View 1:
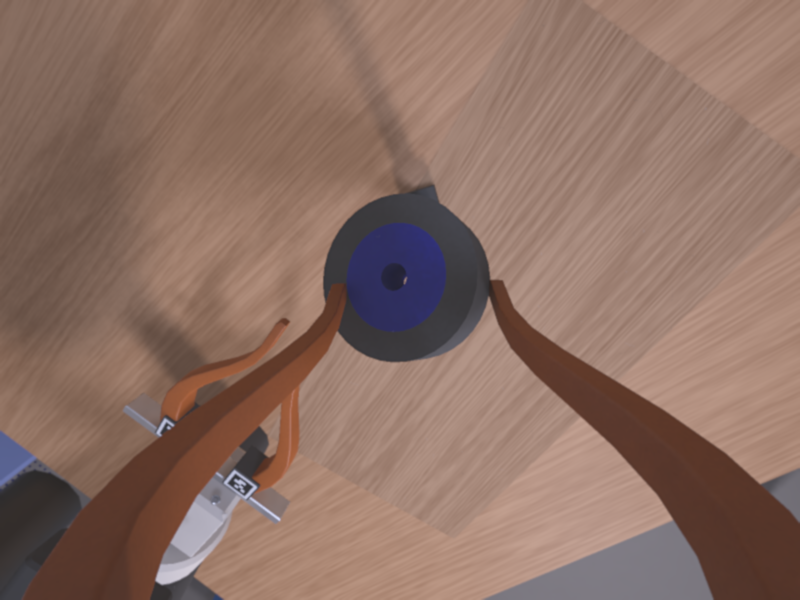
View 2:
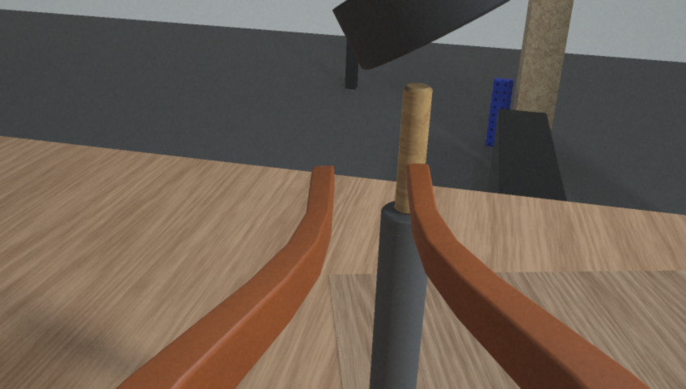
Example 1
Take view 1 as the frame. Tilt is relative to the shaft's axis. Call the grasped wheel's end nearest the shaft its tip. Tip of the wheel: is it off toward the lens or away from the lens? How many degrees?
Away from the lens, 19°

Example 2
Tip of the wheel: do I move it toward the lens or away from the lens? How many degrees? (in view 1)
Toward the lens, 19°

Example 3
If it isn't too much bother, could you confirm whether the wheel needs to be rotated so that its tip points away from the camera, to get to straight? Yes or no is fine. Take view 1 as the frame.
No

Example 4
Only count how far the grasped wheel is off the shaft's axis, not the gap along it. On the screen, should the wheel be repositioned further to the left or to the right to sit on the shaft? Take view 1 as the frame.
It should be repositioned further to the left.

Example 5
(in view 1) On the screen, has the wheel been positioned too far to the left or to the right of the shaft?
It has been positioned too far to the right.

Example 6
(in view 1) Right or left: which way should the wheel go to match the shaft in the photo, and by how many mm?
Left, 9 mm

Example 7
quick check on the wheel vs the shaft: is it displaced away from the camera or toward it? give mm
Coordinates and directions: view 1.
toward the camera, 4 mm

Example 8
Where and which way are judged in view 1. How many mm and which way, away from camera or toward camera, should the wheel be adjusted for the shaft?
4 mm away from the camera.

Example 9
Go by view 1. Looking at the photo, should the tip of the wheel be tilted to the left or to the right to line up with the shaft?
To the left.
